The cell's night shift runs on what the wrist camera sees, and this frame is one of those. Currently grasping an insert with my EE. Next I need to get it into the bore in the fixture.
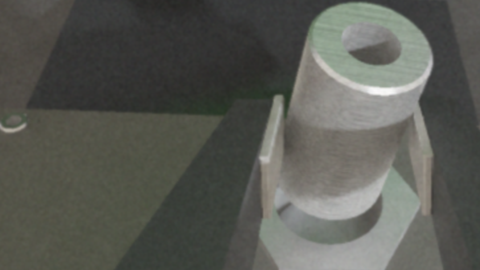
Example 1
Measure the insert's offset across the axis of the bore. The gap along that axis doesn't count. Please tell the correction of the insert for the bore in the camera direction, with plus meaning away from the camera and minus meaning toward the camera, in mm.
-1.0 mm
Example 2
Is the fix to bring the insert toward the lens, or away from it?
Toward the lens, 1.0 mm.
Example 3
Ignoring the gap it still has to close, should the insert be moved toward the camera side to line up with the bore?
Yes
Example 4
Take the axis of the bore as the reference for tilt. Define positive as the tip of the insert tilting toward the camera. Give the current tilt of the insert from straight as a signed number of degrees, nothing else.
-5
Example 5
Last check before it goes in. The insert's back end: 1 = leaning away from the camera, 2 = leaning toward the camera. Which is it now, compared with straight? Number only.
2
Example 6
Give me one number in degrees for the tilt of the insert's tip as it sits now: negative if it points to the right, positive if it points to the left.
+7°
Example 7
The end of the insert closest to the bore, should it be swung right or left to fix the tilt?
It should be swung right.
